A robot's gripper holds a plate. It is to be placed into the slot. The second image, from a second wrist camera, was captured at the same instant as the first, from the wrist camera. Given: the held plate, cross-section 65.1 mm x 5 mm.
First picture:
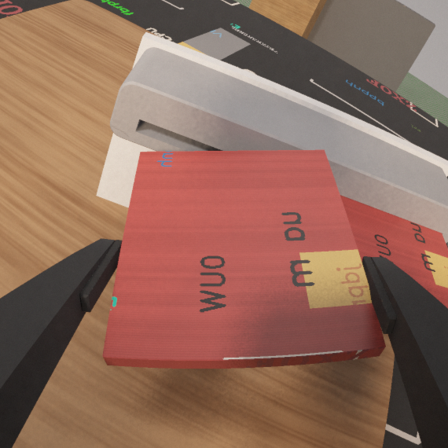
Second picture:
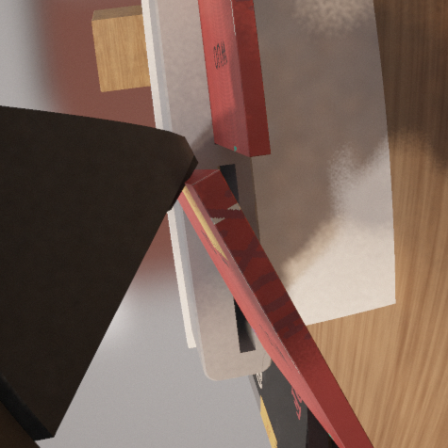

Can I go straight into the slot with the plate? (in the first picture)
Not yet. Swing the plate's tail end 6° left and 2° towards the camera, pivoting on its leading end. Turn it 21° clockwise, as seen from its tail end. Shift the plate 4.0 mm left and 4.4 mm away from the camera. Then slide it straight in.
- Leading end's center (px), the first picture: [233, 156]
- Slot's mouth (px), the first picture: [221, 157]
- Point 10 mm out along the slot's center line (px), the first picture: [219, 173]
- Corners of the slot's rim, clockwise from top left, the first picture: [139, 119], [304, 181], [297, 191], [135, 131]
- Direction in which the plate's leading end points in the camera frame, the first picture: [-0.01, -0.59, 0.81]
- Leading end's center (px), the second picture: [223, 263]
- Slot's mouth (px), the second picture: [237, 264]
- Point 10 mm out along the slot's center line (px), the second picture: [244, 273]
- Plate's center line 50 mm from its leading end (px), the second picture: [261, 304]
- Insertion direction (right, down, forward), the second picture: [-0.18, -0.10, 0.98]
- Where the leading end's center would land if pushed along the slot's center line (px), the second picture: [220, 259]
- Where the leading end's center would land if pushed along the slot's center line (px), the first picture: [233, 148]
